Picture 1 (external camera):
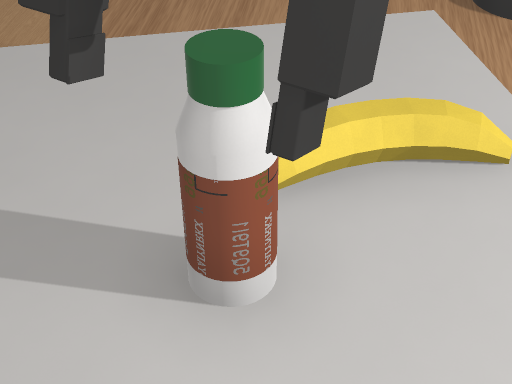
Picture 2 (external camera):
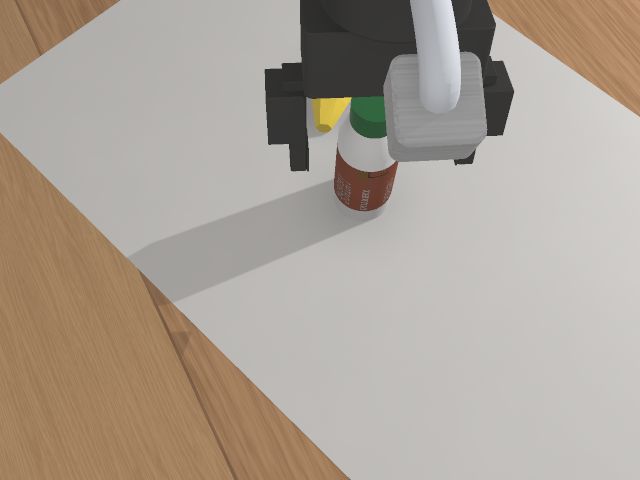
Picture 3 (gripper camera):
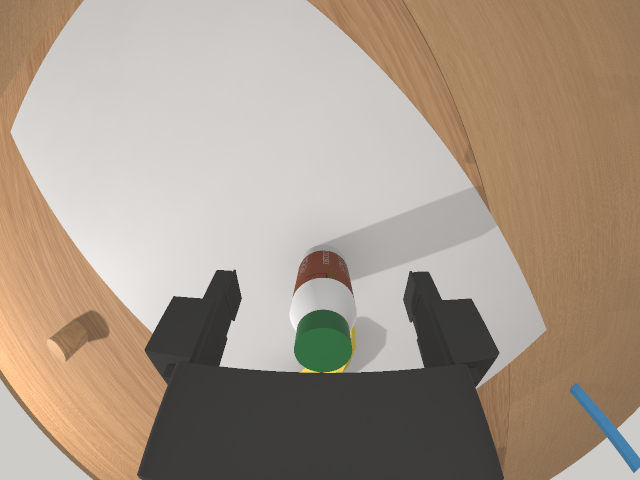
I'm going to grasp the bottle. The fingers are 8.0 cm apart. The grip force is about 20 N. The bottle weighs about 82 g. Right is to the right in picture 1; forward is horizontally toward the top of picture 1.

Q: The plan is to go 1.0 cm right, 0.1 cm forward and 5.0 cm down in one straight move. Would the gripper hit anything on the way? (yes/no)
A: yes
